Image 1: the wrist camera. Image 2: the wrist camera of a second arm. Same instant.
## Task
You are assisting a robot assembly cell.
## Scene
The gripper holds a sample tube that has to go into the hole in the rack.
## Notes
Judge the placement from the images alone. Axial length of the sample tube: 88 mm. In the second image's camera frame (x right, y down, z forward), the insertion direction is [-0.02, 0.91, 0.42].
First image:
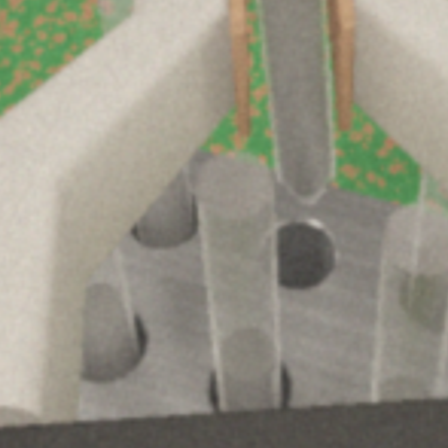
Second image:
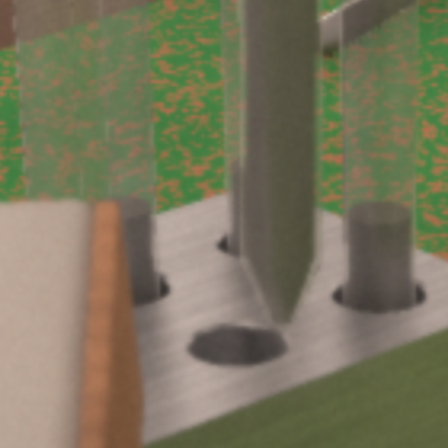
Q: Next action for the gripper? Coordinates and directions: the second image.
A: Swing the sample tube's top 3° towards the camera, pivoting on its lower end. Move the sample tube 4.6 mm left and 4.7 mm away from the camera. Then push it straight in.
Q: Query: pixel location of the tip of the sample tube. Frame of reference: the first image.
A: (308, 198)
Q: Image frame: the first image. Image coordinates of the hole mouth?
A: (298, 253)
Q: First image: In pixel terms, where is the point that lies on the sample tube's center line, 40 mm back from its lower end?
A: (293, 22)
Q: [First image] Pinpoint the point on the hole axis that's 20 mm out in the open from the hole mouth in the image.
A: (297, 174)
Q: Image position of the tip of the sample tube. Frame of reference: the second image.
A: (282, 328)
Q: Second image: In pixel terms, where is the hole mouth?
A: (238, 343)
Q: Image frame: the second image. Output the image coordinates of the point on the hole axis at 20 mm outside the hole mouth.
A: (233, 168)
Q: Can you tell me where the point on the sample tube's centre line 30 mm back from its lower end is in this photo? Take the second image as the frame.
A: (280, 48)
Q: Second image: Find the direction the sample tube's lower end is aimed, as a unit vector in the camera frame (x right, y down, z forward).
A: [-0.03, 0.93, 0.37]
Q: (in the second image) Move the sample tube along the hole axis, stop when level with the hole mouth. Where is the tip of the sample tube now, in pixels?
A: (282, 361)
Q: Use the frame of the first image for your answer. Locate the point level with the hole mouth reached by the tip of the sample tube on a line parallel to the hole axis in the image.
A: (308, 213)
